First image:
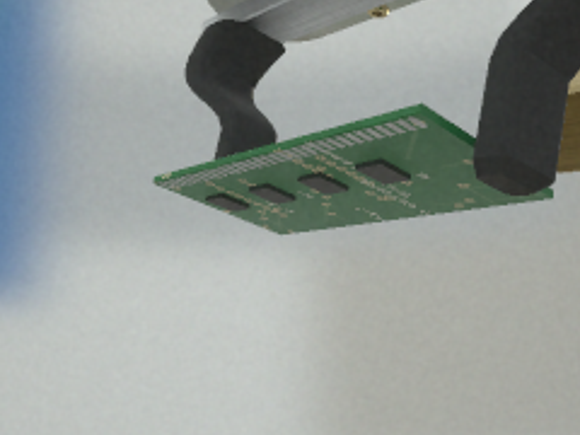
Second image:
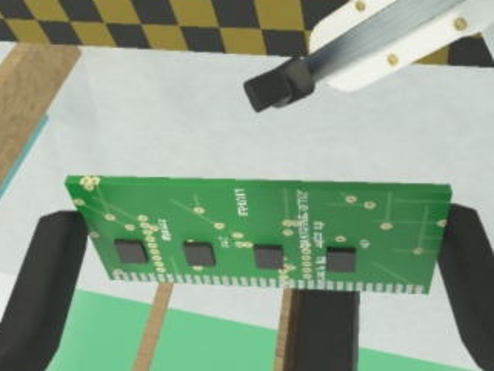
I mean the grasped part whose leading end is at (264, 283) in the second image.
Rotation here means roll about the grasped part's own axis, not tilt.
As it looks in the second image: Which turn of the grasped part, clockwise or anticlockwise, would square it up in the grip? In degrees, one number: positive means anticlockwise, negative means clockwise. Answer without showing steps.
+5
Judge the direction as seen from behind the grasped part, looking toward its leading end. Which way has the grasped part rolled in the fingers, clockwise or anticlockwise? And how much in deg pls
5° clockwise
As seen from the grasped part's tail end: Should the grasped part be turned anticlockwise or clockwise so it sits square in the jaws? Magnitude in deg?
5° anticlockwise
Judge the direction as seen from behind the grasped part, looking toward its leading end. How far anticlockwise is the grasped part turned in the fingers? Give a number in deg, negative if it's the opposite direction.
-5
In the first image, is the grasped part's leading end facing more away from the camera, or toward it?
Toward
